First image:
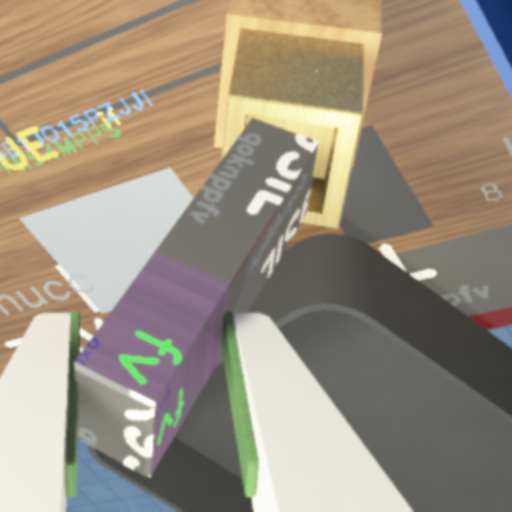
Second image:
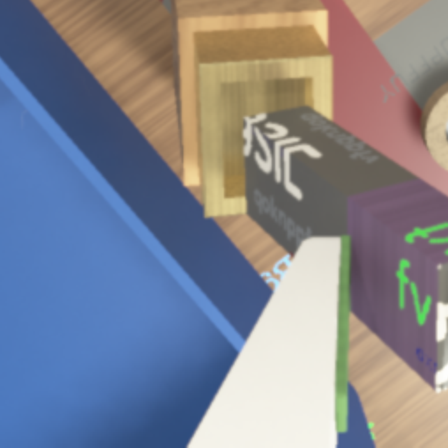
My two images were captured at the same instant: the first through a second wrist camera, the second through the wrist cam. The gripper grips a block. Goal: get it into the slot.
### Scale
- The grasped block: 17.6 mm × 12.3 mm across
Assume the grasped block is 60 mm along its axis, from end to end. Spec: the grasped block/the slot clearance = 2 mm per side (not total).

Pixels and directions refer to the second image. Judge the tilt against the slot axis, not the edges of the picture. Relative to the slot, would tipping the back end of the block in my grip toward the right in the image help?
No
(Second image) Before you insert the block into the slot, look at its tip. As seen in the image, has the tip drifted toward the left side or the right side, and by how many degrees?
The left side, 18 degrees
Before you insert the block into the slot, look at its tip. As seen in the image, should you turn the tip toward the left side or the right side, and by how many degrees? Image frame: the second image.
The right side, 18 degrees
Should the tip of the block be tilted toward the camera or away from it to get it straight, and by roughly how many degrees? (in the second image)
Away from the camera, 5°
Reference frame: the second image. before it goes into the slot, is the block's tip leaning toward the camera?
yes
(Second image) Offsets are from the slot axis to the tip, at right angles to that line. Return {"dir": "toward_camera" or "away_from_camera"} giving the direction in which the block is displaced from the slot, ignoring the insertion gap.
{"dir": "away_from_camera"}
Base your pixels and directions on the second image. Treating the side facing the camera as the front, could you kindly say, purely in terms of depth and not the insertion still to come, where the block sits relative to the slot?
Behind it
